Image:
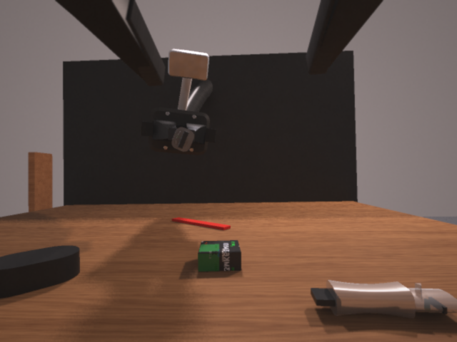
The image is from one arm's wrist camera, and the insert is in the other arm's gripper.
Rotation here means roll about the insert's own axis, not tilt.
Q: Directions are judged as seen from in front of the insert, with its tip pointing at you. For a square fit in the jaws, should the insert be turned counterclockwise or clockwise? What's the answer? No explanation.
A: Counterclockwise
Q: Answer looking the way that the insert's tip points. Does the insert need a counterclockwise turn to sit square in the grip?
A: No
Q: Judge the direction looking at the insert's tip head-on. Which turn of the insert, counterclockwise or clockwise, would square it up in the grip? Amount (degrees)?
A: 18.1° counterclockwise
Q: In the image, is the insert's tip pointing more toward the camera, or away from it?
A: Toward
